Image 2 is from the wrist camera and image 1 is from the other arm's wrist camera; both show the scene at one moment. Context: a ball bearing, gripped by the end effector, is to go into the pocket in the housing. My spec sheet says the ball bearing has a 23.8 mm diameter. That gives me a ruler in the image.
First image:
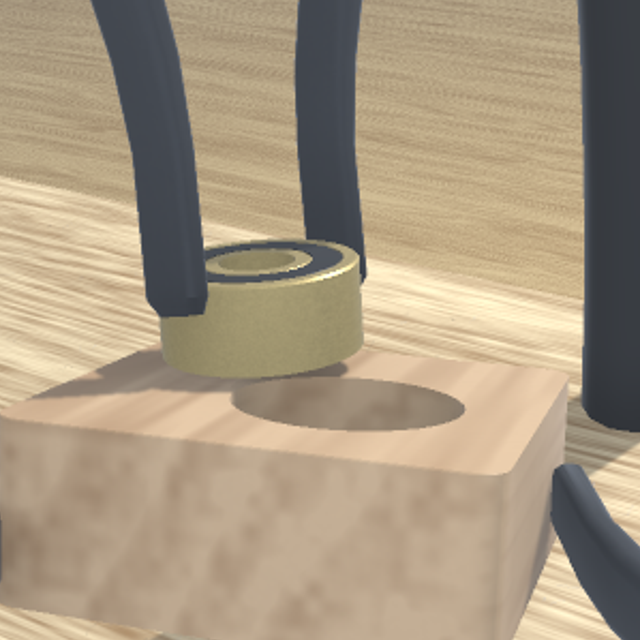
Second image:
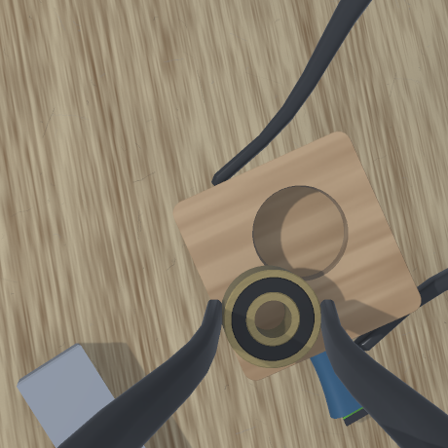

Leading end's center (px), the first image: (263, 346)
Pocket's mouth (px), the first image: (347, 402)
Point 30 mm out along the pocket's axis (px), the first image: (359, 113)
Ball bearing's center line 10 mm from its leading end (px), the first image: (257, 263)
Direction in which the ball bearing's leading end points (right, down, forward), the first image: [0.06, 0.97, 0.24]
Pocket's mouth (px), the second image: (300, 233)
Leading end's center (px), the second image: (267, 312)
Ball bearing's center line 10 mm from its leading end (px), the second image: (273, 319)
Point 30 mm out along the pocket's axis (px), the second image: (306, 239)
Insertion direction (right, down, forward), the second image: [0.02, -0.03, 1.00]
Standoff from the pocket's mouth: 1.9 mm
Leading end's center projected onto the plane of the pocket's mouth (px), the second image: (267, 310)
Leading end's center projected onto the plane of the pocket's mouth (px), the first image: (262, 361)

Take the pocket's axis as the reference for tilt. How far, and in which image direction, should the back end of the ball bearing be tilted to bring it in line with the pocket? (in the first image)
6° to the right

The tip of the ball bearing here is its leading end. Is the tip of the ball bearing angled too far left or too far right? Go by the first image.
Too far right

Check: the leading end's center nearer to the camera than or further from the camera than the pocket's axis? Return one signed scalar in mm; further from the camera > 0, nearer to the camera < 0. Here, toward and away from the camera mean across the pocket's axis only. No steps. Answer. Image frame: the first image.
+19.4

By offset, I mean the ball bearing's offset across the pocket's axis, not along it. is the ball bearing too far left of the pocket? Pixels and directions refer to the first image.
yes

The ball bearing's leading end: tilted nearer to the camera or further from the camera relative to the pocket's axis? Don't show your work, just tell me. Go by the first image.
Further

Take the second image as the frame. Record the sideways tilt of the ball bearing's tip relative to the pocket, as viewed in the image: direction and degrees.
Left, 8°
